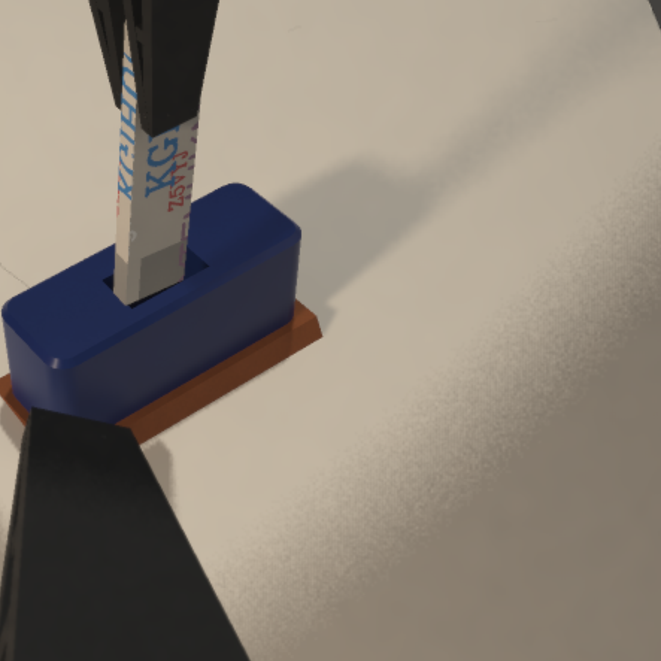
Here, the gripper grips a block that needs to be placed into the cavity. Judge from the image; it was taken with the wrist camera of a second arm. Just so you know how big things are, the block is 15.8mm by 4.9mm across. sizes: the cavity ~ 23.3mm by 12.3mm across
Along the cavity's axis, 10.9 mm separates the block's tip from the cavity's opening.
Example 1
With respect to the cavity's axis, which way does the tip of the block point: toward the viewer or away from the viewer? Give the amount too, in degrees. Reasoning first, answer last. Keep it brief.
If it were straight, the block would be seen about 45° from end-on
It's seen about 47° from end-on
Its tail end leans 47 - 45 = 2° away from the viewer, so its tip points toward the viewer
Answer: 2 degrees toward
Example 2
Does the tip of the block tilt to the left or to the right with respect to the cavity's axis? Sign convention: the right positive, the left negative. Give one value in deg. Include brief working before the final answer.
Tip at [148, 289]
30 mm back along its center line: [155, 185]
If it were straight, that would be at [146, 187]
The difference has a component of 9.5 px to the right
At about 4.79 px/mm, that's 9.5 / 4.79 = 2.0 mm
Its tail end leans asin(2.0 / 30) = 4° that way, so its tip points to the left
Answer: -4
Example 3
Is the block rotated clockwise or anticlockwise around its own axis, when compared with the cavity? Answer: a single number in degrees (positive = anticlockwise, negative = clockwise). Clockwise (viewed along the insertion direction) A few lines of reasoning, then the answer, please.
Across its tip, its midline runs from [122, 300] to [173, 278]
Matched to the cavity, that would run from [123, 301] to [172, 277]
So it's rolled about 2° clockwise
Answer: -2
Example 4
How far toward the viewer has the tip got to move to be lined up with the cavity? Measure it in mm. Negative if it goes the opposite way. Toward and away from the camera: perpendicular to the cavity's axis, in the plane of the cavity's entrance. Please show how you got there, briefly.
Tip at [148, 289], cavity at [155, 273]
Gap along the axis ≈ 10.9 mm
Pushed straight in, it lands at [149, 322]
Its miss has a component of 49.2 px toward the viewer
Scale that way ≈ 3.0 px/mm
Offset = 49.2 / 3.0 = 16.4 mm
Answer: -16.4
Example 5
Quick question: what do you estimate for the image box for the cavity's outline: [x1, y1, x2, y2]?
[101, 239, 209, 309]
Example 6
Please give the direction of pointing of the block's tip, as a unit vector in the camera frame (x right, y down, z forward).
[0.02, 0.67, 0.75]
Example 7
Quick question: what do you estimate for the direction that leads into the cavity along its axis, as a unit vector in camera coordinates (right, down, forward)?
[0.09, 0.65, 0.76]
